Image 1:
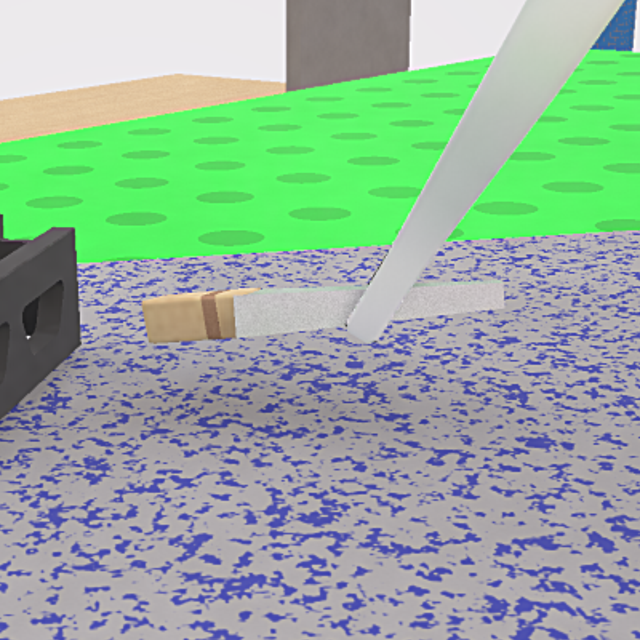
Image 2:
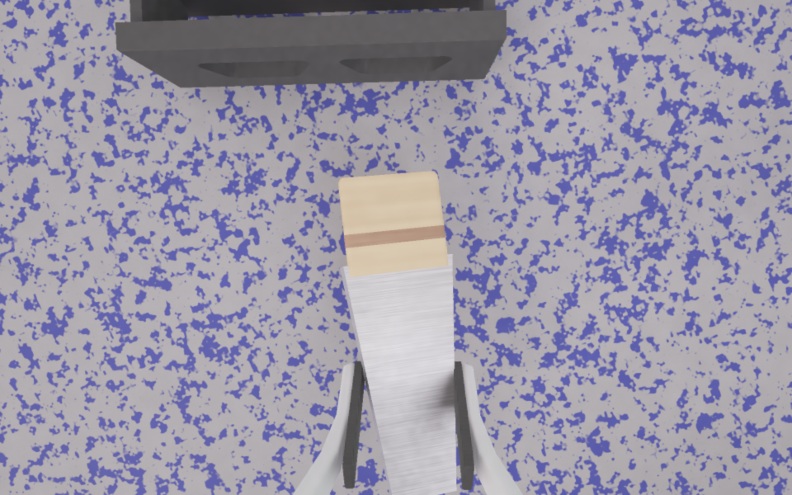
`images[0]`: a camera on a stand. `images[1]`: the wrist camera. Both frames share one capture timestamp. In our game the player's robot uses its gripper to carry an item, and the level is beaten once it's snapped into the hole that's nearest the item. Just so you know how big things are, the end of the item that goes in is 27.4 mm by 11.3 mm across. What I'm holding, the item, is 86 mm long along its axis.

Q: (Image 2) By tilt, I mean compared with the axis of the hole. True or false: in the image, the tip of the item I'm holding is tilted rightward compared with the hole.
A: False
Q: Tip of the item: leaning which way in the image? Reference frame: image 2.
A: Left
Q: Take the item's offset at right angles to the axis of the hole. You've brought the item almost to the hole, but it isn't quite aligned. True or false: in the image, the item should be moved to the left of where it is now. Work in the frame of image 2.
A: False
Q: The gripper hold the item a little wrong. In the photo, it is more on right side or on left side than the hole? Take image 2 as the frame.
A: Left side
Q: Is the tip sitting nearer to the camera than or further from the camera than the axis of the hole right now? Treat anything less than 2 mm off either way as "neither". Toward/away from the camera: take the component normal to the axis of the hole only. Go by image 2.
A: Nearer
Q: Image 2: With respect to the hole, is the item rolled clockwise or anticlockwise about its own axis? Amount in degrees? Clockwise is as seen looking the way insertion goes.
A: 13° clockwise
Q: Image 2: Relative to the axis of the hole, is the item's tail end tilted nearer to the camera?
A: Yes
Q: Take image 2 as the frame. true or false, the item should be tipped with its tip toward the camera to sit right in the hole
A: true
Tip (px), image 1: (154, 319)
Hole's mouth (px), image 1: (44, 318)
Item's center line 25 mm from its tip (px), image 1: (250, 312)
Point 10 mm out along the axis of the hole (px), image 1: (80, 320)
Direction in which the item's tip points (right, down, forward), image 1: [-0.97, 0.07, 0.23]
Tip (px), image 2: (385, 178)
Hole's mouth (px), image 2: (396, 66)
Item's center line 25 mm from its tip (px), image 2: (396, 267)
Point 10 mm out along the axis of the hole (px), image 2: (396, 102)
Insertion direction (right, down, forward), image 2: [-0.02, -1.00, -0.05]
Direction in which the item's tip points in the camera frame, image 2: [-0.12, -0.99, 0.05]
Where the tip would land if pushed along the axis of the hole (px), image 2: (382, 63)
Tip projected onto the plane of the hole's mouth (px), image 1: (39, 313)
